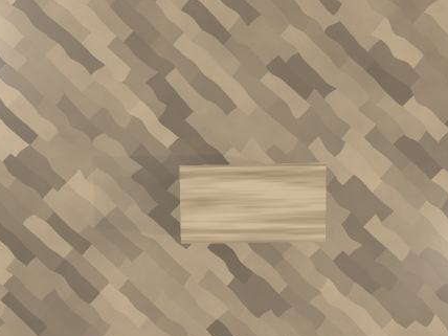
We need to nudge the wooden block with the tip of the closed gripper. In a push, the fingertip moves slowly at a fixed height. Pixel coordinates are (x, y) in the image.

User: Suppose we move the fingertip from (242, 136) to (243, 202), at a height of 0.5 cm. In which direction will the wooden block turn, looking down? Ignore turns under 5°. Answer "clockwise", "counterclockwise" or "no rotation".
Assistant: no rotation
